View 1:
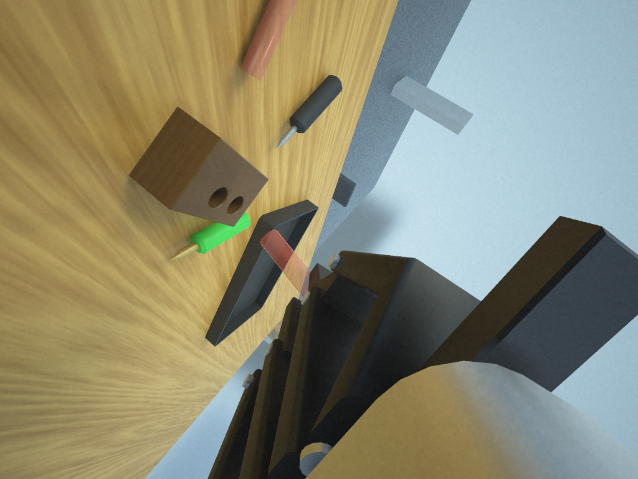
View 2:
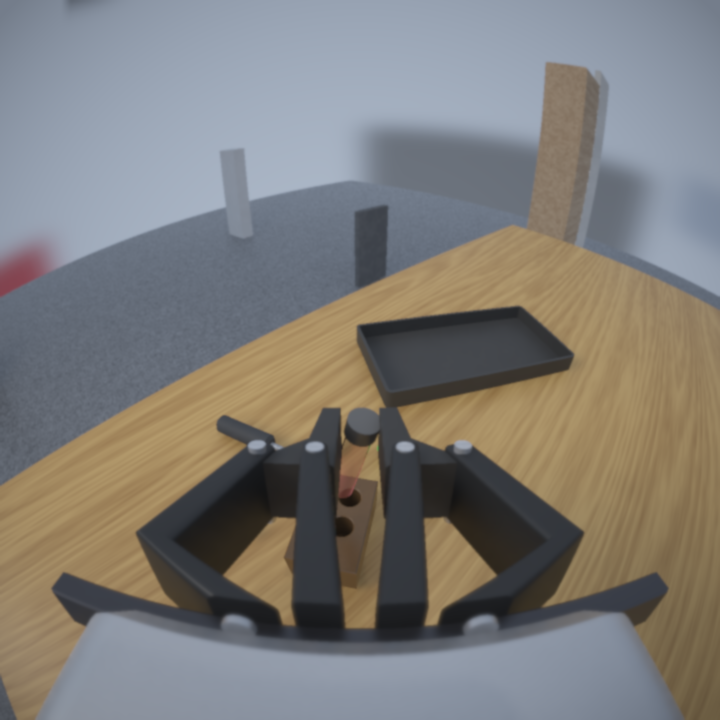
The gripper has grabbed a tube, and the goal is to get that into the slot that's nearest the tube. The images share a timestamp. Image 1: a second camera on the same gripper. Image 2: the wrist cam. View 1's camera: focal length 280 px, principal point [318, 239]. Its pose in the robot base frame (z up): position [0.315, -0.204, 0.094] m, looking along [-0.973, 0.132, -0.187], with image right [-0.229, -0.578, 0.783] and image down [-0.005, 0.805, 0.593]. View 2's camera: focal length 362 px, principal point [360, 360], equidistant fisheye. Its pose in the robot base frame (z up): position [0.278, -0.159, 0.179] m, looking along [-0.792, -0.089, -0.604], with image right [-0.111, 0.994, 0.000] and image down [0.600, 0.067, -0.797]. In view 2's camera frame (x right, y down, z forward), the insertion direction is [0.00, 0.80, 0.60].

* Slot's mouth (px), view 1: [218, 198]
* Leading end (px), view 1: [268, 236]
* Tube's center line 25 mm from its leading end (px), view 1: [303, 279]
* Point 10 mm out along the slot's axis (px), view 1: [234, 211]
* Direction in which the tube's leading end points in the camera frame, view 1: [-0.64, -0.75, 0.18]
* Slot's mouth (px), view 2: [341, 526]
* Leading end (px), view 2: [341, 489]
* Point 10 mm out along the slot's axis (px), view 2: [340, 516]
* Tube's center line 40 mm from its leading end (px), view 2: [361, 429]
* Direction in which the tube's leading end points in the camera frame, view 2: [-0.21, 0.75, 0.63]
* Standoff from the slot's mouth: 2.82 cm
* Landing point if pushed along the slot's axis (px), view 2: [343, 520]
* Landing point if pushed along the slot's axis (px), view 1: [222, 200]
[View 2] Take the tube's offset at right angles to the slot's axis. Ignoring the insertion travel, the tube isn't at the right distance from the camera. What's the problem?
It's too far from the camera.
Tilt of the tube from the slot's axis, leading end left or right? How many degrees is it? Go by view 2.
Left, 12°
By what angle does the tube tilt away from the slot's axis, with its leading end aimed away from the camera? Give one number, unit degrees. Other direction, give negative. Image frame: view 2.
4
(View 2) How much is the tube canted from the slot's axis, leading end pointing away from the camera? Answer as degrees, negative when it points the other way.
4
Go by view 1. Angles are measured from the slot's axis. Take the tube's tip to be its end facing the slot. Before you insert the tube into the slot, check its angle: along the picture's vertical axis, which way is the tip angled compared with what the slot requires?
Up
